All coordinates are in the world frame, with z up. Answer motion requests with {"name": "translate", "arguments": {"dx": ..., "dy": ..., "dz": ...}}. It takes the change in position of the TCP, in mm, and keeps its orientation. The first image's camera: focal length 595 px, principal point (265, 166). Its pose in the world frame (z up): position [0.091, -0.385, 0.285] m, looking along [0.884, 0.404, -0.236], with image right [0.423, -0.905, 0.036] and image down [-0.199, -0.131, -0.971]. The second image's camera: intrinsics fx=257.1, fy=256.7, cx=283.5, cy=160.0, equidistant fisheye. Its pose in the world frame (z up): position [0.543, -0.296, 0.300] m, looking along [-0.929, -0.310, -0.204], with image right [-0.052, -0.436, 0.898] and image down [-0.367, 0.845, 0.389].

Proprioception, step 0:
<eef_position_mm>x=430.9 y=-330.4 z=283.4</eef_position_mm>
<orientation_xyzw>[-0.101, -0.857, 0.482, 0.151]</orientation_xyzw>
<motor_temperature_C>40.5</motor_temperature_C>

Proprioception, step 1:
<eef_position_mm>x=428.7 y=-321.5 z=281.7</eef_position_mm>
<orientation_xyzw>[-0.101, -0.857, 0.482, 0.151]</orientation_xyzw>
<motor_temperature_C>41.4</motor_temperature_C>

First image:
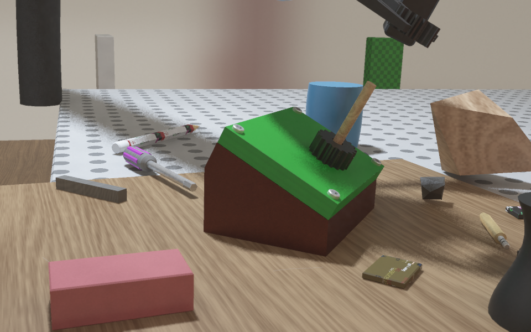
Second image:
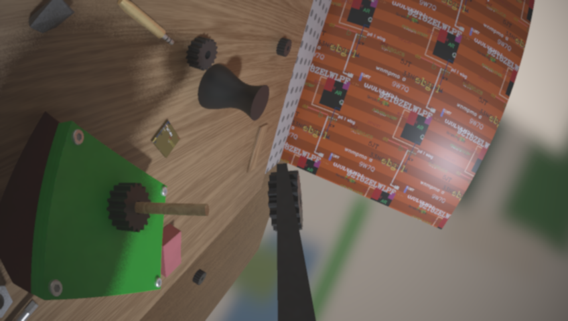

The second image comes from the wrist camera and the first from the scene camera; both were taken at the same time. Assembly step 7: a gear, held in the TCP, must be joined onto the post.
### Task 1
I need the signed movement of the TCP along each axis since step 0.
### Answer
x=-2.2 y=8.9 z=-1.7
